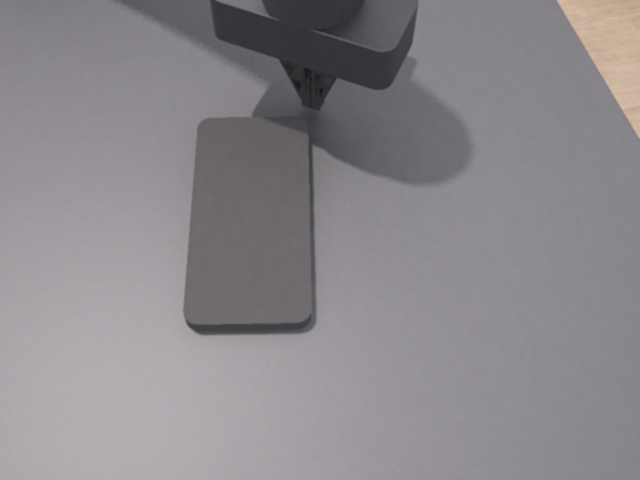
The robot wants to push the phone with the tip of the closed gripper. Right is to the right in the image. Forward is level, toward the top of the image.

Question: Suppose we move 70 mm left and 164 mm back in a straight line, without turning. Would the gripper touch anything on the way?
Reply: Yes
